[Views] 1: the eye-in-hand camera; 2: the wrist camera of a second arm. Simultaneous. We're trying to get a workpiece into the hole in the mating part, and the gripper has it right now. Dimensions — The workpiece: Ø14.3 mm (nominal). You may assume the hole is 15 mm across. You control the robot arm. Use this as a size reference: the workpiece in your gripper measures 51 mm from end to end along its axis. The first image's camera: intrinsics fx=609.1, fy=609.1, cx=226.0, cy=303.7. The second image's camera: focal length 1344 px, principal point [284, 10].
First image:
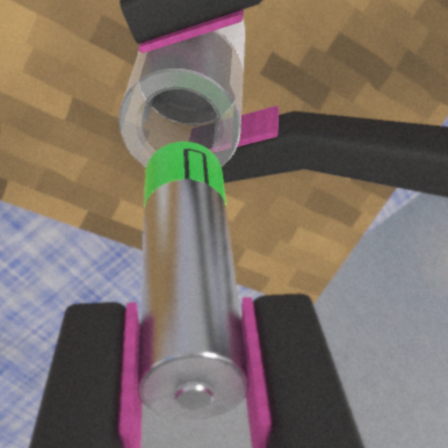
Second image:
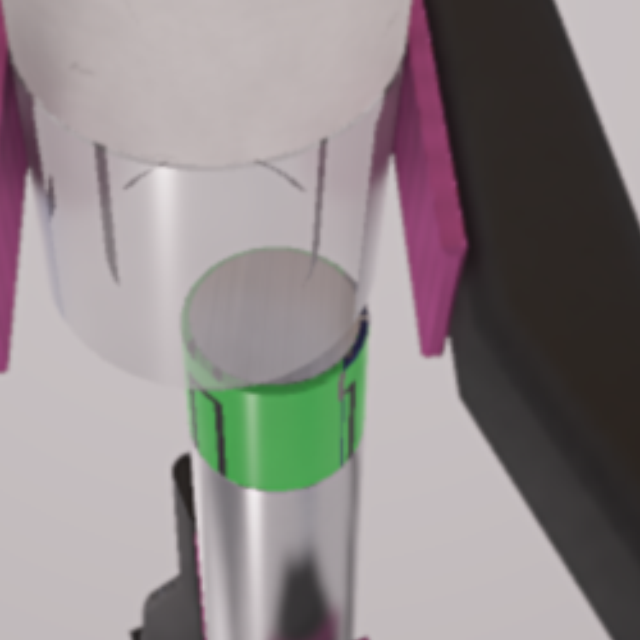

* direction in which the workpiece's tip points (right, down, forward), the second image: [-0.01, -0.80, -0.60]
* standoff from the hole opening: 8.9 mm
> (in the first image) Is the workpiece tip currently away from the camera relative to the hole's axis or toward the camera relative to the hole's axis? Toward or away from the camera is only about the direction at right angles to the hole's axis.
away
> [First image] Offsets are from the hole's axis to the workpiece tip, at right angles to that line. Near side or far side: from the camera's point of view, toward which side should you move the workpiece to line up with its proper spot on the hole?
Near side
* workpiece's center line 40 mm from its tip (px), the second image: [280, 596]
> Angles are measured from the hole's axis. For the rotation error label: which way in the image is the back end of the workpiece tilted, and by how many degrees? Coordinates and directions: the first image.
Right, 6.3°
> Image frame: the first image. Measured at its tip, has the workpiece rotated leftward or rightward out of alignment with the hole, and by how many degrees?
Leftward, 6.3°
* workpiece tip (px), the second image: [274, 313]
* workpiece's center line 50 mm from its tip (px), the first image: [193, 391]
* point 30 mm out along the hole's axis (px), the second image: [215, 457]
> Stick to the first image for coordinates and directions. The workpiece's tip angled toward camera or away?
away
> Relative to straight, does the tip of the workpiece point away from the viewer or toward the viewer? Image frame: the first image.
away
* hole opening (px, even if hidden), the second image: [212, 245]
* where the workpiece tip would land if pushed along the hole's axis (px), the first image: [187, 149]
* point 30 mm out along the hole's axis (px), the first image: [162, 226]
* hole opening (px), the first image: [179, 128]
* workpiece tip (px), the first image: [183, 174]
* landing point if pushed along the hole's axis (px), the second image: [277, 241]
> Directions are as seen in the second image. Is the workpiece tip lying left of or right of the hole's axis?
right
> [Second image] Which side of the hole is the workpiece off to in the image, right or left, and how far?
Right, 4.6 mm
